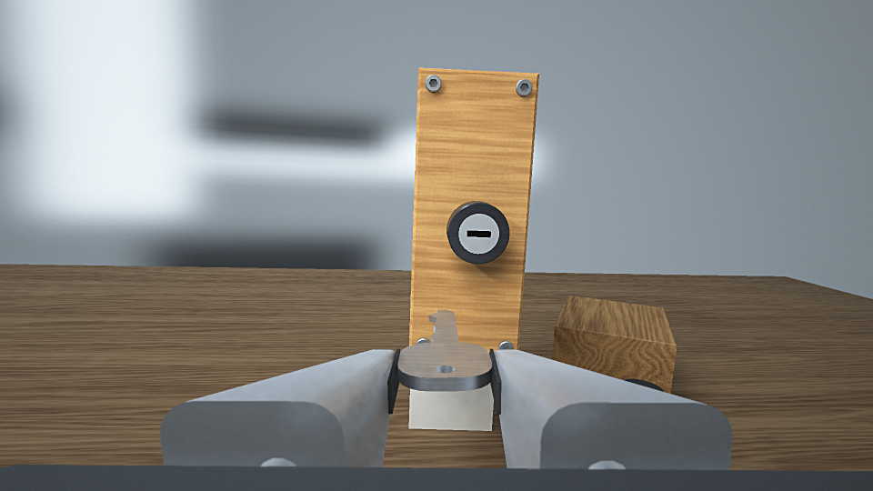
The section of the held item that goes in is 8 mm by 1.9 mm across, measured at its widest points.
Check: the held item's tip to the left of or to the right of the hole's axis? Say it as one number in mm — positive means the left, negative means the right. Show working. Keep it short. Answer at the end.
Tip at [441, 312], hole at [478, 233]
Gap along the axis ≈ 14.5 mm
Pushed straight in, it lands at [440, 299]
Its miss has a component of 38.1 px to the left
Scale that way ≈ 2.86 px/mm
Offset = 38.1 / 2.86 = 13.3 mm
Answer: 13.3
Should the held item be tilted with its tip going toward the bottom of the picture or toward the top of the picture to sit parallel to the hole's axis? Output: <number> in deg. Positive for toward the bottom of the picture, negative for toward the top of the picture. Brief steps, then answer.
Tip at [441, 312]
50 mm back along its center line: [445, 378]
If it were straight, that would be at [447, 385]
The difference has a component of 6.7 px toward the top of the picture
At about 4.49 px/mm, that's 6.7 / 4.49 = 1.5 mm
Its back end leans asin(1.5 / 50) = 2° that way, so its tip points toward the bottom of the picture
Answer: -2
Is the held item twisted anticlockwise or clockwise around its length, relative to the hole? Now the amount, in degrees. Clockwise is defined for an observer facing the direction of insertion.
anticlockwise, 3°
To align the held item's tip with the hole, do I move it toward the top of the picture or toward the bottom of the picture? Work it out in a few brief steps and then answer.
Tip at [441, 312], hole at [478, 233]
Gap along the axis ≈ 14.5 mm
Pushed straight in, it lands at [440, 299]
Its miss has a component of 65.6 px toward the bottom of the picture
Scale that way ≈ 2.81 px/mm
Offset = 65.6 / 2.81 = 23.3 mm
Answer: up
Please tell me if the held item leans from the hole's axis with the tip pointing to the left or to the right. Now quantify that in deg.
0°
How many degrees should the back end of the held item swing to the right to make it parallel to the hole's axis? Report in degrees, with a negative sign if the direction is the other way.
0
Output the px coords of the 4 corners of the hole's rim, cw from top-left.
[467, 230], [491, 231], [490, 237], [466, 236]
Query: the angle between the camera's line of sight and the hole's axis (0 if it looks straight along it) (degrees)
10°
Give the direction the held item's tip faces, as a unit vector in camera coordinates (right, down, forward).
[-0.01, -0.13, 0.99]
